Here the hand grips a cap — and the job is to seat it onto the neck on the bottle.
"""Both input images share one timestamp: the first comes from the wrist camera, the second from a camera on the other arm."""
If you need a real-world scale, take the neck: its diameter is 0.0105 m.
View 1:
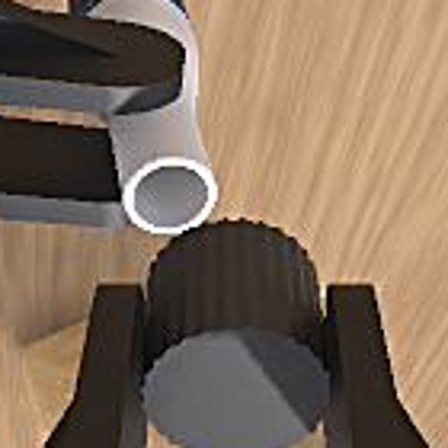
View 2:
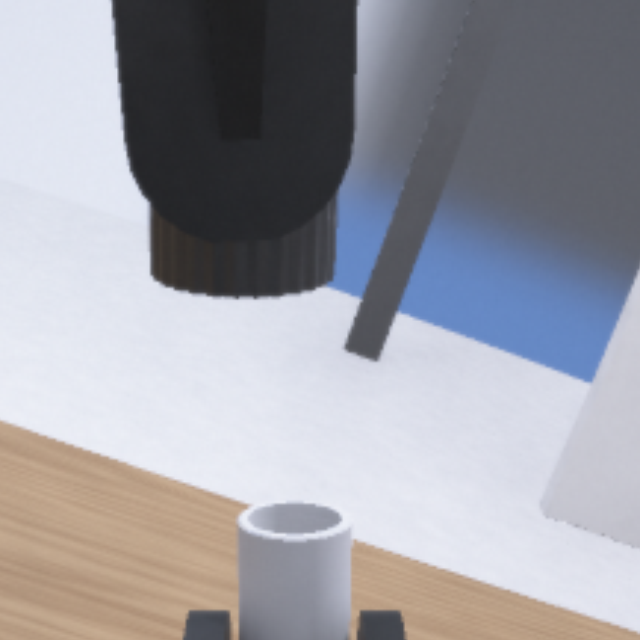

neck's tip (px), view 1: (170, 197)
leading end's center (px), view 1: (232, 286)
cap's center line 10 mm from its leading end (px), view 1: (235, 358)
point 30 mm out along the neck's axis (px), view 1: (216, 380)
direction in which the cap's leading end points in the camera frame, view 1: [-0.05, -0.53, 0.85]
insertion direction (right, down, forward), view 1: [-0.20, -0.51, 0.84]
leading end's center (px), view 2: (242, 271)
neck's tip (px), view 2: (294, 517)
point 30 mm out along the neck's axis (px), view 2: (294, 182)
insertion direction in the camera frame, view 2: [0.00, 0.96, 0.29]
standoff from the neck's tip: 22 mm
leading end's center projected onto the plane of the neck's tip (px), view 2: (245, 508)
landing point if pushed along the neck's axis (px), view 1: (196, 162)

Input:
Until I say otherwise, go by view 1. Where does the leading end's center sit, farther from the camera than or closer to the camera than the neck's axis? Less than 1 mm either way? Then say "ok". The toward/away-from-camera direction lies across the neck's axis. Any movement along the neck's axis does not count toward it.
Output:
closer

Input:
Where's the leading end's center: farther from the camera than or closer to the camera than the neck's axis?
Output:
closer

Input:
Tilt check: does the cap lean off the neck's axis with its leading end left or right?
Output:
right

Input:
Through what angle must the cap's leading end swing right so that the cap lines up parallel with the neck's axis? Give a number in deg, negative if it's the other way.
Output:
-9

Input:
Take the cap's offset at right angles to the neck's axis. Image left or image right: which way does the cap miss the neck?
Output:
Image right

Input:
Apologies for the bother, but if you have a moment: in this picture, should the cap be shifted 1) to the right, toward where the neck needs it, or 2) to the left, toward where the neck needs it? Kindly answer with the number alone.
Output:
2
